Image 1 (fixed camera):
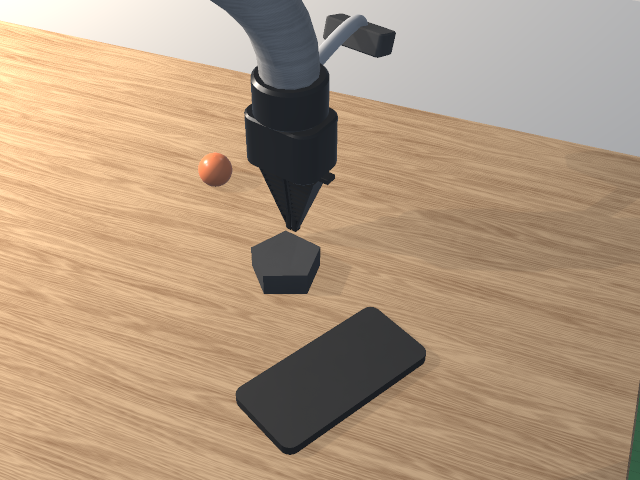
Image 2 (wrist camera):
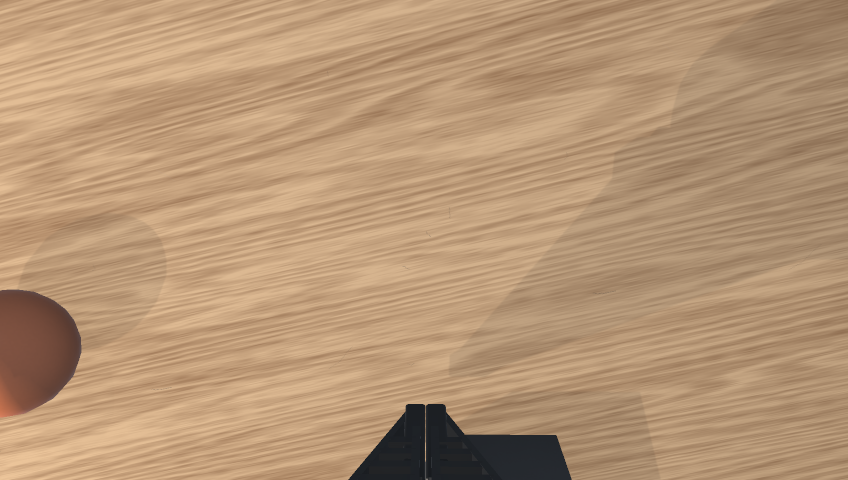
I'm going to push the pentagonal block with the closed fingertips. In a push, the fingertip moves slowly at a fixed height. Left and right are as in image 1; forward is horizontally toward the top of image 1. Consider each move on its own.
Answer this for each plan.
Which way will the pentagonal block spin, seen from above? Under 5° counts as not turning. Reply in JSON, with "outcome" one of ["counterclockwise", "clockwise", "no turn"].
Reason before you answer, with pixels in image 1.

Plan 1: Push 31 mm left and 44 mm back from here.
Center of mass: (285, 264)
Path: (293, 228) to (261, 257)
Looking along the push, its line passes 25 mm right of the center of mass.
Pushing on the right turns it counterclockwise.
Answer: {"outcome": "counterclockwise"}

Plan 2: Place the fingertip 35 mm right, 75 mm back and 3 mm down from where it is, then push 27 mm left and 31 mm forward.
Center of mass: (285, 264)
Path: (328, 282) to (300, 260)
Looking along the push, its line passes 16 mm right of the center of mass.
Pushing on the right turns it counterclockwise.
Answer: {"outcome": "counterclockwise"}

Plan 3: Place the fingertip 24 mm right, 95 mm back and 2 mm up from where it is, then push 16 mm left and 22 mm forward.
Center of mass: (285, 264)
Path: (316, 293) to (299, 277)
Looking along the push, its line passes 2 mm left of the center of mass.
That leaves almost no lever to turn it.
Answer: {"outcome": "no turn"}
